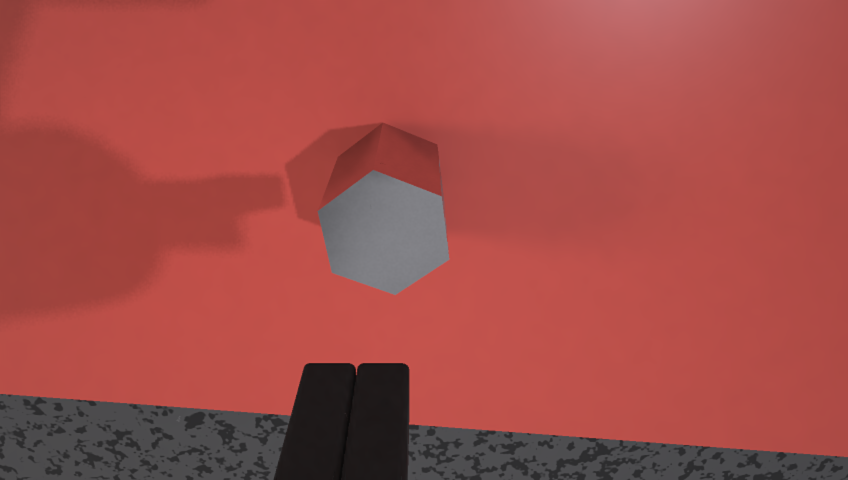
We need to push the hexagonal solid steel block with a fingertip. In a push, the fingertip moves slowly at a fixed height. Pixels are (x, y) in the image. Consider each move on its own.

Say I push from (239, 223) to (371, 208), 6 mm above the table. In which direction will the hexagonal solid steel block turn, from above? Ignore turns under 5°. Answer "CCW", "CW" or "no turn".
CCW

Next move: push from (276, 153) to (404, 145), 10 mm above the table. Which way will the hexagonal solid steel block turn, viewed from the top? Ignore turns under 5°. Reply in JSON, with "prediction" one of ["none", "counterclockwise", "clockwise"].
{"prediction": "clockwise"}

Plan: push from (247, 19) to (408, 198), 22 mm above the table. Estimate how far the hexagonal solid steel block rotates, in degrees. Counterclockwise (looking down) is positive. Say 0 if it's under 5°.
-42

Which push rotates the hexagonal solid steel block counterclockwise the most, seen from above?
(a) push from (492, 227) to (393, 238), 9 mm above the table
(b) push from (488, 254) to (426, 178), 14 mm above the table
(b)

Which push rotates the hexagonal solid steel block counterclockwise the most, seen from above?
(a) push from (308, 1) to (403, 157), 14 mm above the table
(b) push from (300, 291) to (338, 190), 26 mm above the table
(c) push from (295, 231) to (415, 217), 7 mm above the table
(c)
